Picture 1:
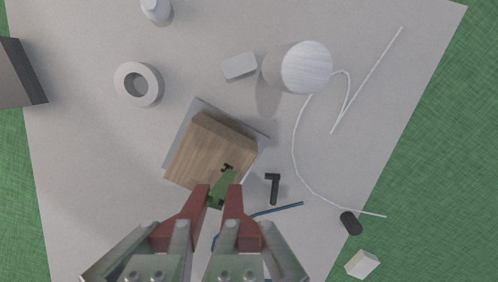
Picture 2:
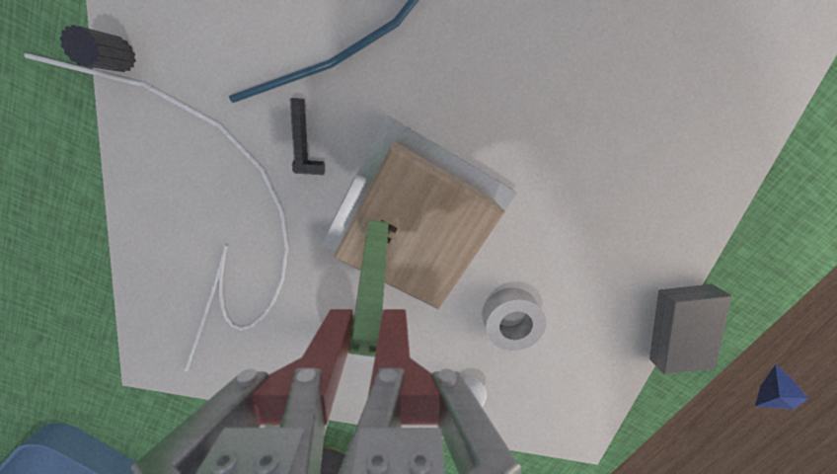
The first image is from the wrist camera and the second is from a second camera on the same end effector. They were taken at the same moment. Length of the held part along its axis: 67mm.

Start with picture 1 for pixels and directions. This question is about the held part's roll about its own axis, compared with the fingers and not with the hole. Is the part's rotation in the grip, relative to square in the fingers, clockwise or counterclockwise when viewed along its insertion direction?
Clockwise

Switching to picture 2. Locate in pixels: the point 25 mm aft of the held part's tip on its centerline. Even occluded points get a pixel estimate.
(373, 262)

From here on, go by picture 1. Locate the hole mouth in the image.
(227, 169)

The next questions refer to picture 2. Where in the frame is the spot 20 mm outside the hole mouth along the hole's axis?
(380, 246)

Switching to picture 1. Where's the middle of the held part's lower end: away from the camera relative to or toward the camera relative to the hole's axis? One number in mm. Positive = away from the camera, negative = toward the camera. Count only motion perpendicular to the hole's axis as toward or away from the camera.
3

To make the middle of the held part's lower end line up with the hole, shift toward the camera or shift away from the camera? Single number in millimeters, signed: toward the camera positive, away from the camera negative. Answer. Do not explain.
3

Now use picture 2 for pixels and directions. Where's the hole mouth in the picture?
(384, 231)

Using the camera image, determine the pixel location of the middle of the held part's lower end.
(377, 227)

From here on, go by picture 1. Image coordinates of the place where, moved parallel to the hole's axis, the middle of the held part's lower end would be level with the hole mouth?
(230, 172)

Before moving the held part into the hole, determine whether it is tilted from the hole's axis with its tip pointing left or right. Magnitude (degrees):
5° right

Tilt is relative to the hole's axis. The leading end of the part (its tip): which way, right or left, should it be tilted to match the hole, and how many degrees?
Left, 5°

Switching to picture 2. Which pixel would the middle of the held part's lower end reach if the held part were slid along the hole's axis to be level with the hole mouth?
(378, 225)

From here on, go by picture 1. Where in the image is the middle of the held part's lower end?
(230, 174)

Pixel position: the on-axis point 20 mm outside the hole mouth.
(224, 181)

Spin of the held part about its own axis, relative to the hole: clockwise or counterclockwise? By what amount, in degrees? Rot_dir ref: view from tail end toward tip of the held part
14° counterclockwise

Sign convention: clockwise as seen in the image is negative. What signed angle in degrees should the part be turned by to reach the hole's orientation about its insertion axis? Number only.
-14

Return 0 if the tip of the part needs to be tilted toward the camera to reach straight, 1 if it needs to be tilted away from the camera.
0

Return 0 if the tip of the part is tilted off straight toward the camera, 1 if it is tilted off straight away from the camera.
1

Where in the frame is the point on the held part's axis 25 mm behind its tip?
(226, 182)

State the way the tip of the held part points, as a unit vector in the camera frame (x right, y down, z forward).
[0.03, -0.04, 1.00]
